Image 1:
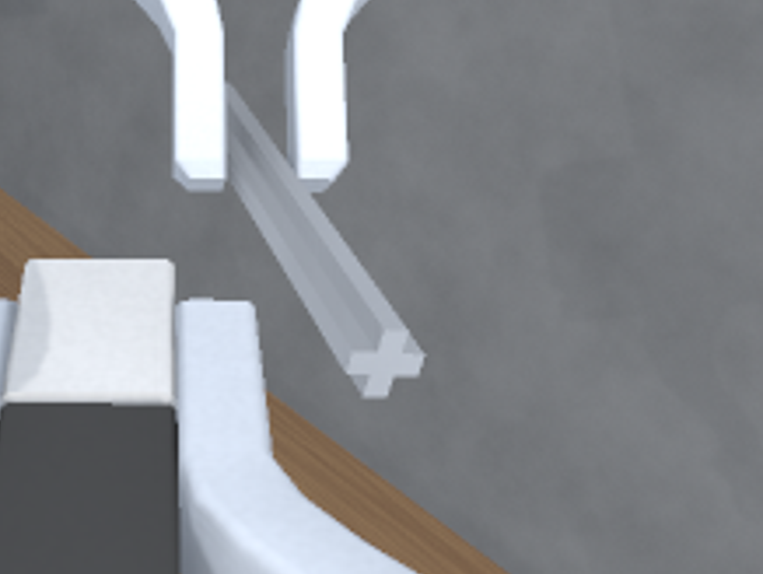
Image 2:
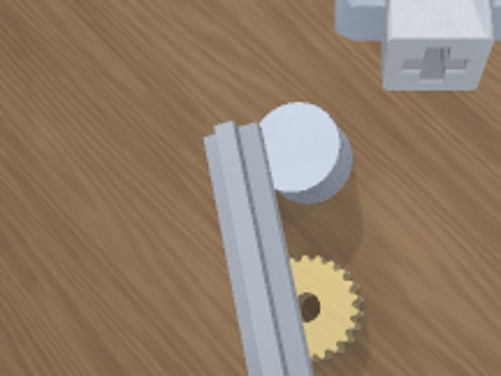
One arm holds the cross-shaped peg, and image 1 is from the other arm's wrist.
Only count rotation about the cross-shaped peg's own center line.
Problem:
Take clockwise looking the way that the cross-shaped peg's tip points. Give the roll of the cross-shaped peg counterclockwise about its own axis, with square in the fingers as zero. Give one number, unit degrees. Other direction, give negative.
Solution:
11.9
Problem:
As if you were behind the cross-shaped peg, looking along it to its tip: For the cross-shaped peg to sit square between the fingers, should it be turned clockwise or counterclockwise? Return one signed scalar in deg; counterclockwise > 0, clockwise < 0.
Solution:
-11.9
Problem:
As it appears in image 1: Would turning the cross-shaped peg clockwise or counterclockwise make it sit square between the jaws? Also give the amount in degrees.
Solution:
11.9° counterclockwise
